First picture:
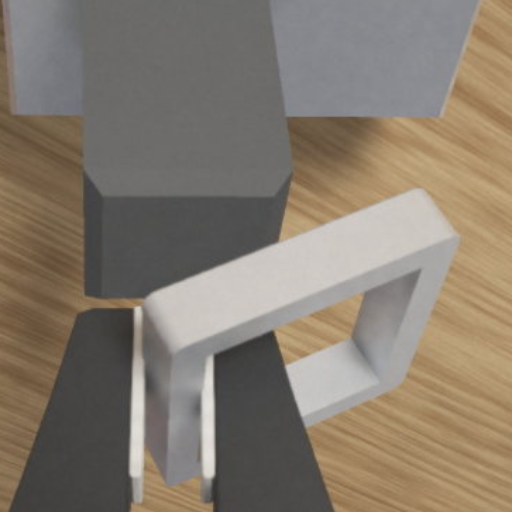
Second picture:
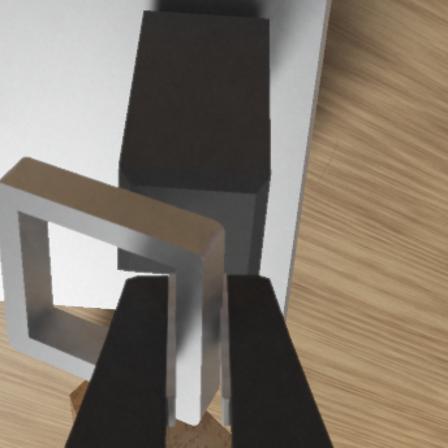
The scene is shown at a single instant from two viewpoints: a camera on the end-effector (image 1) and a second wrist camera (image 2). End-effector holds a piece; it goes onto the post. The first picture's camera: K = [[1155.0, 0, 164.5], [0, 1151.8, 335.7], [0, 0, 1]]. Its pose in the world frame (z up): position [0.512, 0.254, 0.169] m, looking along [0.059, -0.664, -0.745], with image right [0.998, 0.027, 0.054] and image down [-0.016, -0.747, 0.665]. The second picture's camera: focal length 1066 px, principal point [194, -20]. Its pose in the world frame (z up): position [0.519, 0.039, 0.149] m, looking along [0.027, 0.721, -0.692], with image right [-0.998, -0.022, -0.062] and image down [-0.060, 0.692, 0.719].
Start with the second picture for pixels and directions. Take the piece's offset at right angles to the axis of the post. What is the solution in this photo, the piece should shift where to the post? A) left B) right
B
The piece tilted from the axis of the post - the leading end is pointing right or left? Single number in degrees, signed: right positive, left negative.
23.7
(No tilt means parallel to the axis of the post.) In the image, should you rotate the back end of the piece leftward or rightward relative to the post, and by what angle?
Rightward, 23.7°
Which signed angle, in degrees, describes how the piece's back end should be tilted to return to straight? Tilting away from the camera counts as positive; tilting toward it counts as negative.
+1.9°
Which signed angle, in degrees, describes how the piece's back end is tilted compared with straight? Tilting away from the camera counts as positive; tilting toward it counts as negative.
-1.9°
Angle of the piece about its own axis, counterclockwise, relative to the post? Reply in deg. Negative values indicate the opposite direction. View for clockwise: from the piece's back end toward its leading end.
3.0
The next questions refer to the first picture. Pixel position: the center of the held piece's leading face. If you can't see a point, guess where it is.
[272, 322]
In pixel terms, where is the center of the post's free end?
[183, 250]
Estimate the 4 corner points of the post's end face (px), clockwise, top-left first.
[102, 196], [274, 196], [254, 298], [101, 299]
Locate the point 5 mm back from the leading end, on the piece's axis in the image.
[295, 358]
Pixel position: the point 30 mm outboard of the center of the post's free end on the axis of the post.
[199, 495]
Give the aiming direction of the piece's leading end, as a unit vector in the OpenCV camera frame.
[-0.44, -0.78, 0.45]
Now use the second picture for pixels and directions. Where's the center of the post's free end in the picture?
[190, 234]
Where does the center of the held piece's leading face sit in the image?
[121, 273]
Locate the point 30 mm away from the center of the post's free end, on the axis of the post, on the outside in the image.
[176, 414]
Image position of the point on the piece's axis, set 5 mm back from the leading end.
[103, 297]
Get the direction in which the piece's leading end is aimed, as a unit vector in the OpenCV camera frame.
[0.44, -0.42, 0.79]
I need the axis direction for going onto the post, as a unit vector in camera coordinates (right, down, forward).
[0.05, -0.54, 0.84]
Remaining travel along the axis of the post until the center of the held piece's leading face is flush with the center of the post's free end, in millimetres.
9.1 mm
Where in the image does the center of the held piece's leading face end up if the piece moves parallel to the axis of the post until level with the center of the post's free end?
[128, 225]
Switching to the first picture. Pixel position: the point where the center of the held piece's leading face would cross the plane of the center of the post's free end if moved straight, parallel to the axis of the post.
[264, 255]
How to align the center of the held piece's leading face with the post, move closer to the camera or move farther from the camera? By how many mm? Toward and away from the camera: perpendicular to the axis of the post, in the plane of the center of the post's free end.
2.2 mm closer
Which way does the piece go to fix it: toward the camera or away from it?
Toward the camera, 2.2 mm.
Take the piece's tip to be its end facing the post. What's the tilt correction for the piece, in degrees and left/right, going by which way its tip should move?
22.8° right
